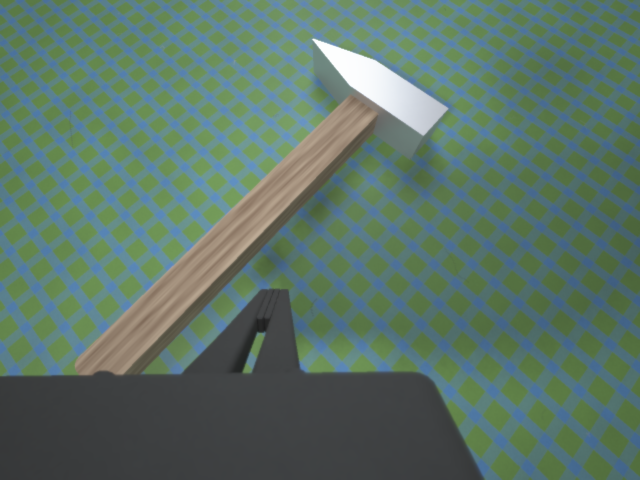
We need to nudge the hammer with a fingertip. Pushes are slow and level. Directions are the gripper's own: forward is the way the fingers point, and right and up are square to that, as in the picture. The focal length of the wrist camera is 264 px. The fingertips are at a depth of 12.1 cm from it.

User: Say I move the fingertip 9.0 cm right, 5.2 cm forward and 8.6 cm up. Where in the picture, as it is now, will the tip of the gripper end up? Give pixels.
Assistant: (443, 107)

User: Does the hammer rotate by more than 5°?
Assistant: Yes

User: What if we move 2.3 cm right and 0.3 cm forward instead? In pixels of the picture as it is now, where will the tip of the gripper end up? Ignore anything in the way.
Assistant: (326, 290)

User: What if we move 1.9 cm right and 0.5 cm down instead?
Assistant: (315, 303)

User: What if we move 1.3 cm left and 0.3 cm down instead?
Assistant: (246, 300)

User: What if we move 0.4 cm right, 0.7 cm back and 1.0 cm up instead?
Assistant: (280, 280)

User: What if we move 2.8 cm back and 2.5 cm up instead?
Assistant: (255, 264)
